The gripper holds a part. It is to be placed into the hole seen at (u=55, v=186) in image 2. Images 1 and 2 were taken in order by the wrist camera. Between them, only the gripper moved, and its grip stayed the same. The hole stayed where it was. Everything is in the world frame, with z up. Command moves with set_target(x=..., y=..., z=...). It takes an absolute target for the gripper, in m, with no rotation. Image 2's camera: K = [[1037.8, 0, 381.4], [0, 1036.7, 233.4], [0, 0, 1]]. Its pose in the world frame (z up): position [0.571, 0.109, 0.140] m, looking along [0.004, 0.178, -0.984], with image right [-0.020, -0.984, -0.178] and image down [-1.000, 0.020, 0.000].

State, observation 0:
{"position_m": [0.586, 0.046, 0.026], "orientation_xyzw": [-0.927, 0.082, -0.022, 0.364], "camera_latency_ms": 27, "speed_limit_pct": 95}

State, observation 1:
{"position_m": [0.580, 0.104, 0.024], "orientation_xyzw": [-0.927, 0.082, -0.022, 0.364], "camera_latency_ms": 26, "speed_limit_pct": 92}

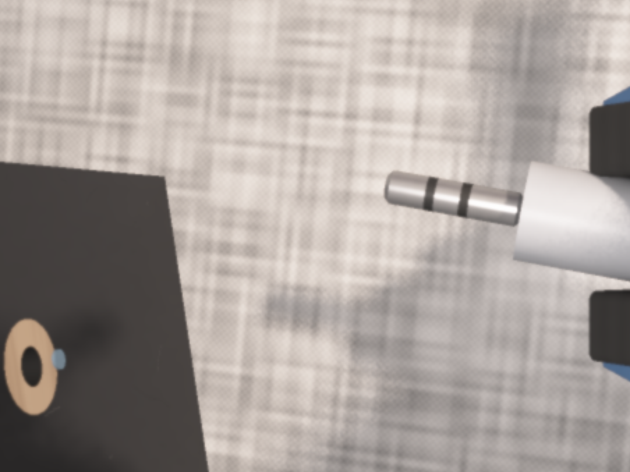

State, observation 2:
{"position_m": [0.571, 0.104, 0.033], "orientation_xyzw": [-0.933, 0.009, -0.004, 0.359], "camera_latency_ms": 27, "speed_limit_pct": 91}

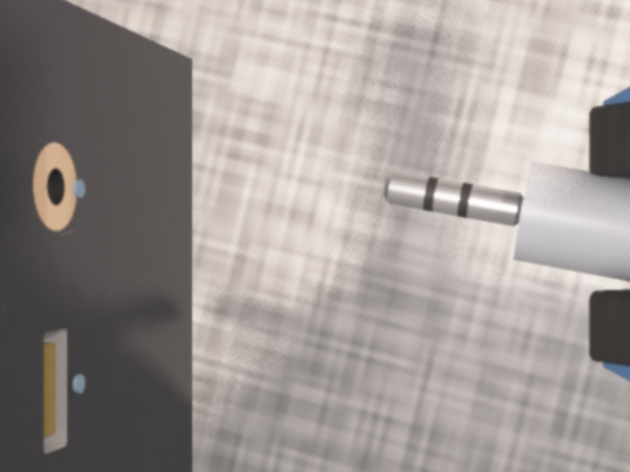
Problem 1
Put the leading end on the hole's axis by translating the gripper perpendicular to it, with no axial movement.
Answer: set_target(x=0.571, y=0.104, z=0.038)

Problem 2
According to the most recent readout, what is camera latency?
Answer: 27 ms

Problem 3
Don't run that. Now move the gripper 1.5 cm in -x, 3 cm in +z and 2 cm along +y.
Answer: set_target(x=0.556, y=0.124, z=0.063)
